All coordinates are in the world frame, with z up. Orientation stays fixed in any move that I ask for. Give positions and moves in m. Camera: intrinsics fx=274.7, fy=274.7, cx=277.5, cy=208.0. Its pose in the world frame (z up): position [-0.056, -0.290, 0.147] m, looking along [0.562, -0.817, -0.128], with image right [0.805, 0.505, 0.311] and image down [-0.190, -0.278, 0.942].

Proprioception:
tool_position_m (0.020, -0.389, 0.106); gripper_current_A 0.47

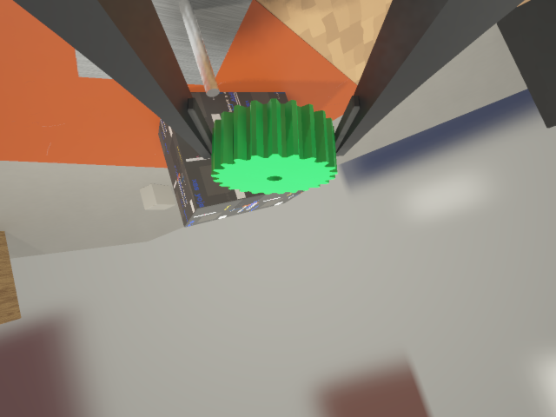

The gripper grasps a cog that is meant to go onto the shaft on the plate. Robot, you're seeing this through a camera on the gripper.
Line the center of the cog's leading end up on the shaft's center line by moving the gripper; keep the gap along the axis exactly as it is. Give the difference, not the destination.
(-0.014, -0.015, 0.000)
